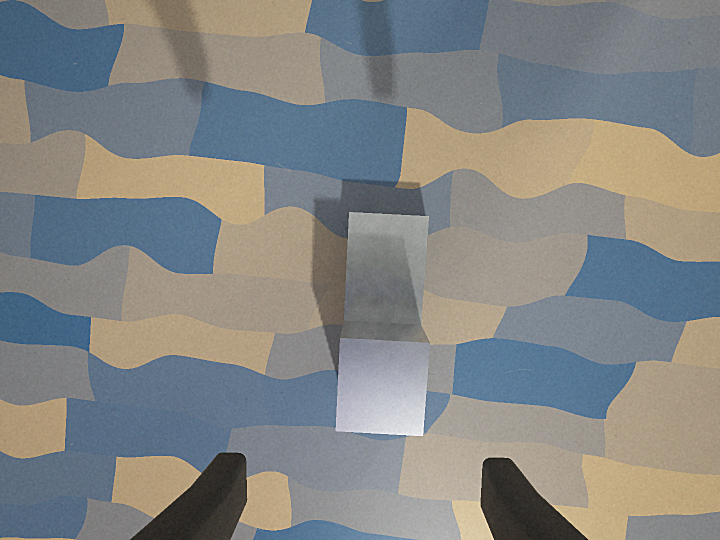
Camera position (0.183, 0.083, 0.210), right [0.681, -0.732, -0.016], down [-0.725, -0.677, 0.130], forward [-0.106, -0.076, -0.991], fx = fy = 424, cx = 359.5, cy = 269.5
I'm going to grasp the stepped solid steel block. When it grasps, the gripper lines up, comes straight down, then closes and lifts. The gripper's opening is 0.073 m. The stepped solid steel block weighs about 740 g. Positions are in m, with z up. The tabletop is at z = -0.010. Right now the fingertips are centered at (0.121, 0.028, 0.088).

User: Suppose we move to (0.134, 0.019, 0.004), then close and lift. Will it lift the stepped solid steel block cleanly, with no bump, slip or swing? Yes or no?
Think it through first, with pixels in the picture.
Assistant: Open fingertips: (322, 372) and (466, 374)
Their height above the table: 0.014 m
Way in: clear.
The fingers overlap it by 0.028 m from their tips.
Width at the pads: 0.039 m
Once gripped, the pads press on it head-on.
Weight: about 740 g
Center of mass: (381, 343), 0.017 m horizontally from the middle of where it's gripped
The pads can hold that.
Answer: Yes

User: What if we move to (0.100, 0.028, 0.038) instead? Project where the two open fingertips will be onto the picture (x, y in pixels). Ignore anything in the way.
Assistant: (246, 442) and (414, 446)

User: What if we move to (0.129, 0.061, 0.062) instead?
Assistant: (211, 363) and (411, 366)
